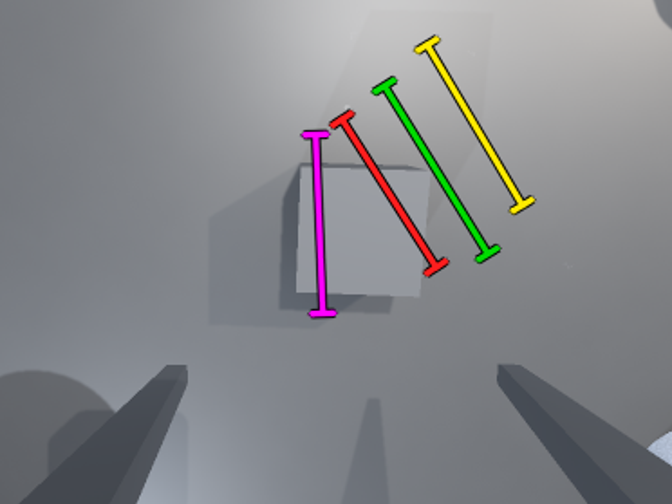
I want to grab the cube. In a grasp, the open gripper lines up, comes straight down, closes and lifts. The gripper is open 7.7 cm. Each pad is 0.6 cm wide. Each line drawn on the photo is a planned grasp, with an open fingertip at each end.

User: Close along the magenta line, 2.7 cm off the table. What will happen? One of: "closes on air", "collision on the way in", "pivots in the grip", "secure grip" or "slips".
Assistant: secure grip
